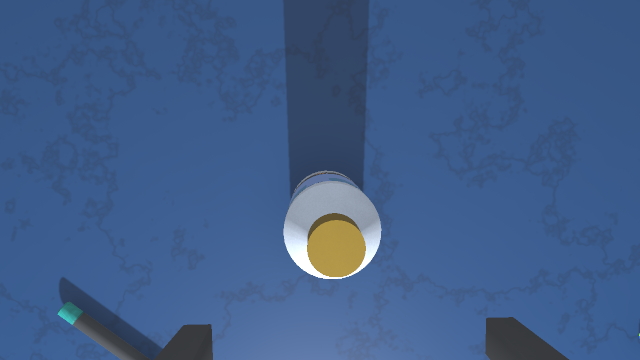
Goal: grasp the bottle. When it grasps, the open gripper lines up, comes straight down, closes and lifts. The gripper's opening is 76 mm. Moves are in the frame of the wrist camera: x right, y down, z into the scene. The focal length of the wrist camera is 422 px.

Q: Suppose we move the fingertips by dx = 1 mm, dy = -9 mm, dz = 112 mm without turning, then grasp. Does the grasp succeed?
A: Yes.

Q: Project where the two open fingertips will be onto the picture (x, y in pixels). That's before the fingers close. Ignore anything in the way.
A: [267, 246] and [407, 243]

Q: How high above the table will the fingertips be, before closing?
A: 94 mm

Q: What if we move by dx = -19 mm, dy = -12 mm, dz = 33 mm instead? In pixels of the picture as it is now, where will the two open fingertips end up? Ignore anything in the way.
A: [183, 272] and [397, 268]

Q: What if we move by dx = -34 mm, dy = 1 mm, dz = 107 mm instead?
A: [199, 266] and [342, 263]

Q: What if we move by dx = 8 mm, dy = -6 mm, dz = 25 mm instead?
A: [255, 295] and [480, 290]

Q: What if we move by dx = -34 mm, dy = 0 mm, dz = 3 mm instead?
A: [93, 338] and [362, 332]
